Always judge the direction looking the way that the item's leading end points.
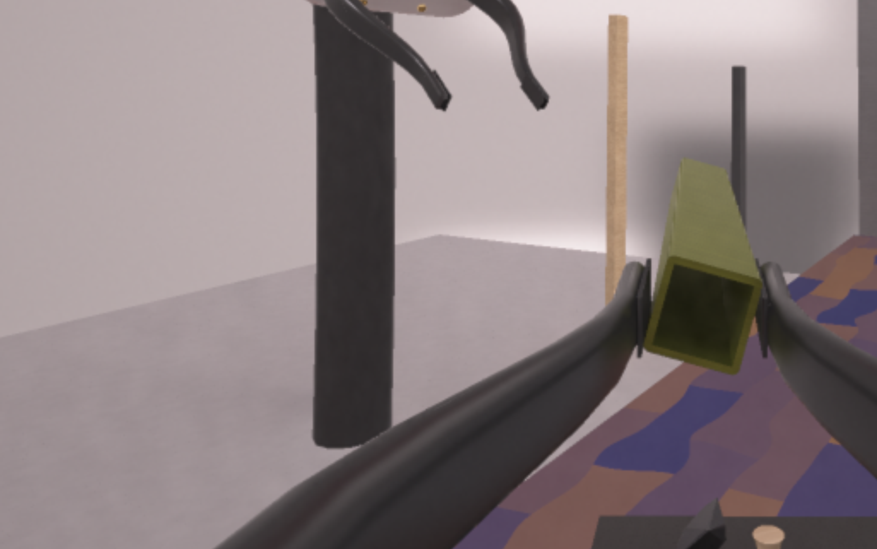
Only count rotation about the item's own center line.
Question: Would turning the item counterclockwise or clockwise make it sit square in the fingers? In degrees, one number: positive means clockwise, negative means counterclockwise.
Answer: -15.2

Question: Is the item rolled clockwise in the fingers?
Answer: Yes
